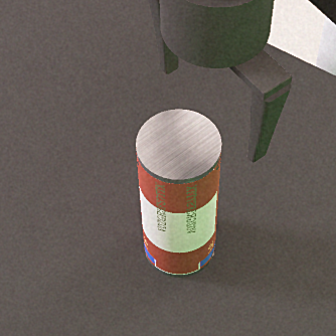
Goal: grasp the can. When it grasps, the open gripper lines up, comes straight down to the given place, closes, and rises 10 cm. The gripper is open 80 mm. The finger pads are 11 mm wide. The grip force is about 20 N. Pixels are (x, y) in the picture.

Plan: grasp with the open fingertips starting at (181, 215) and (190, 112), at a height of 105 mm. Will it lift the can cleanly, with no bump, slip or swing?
Yes
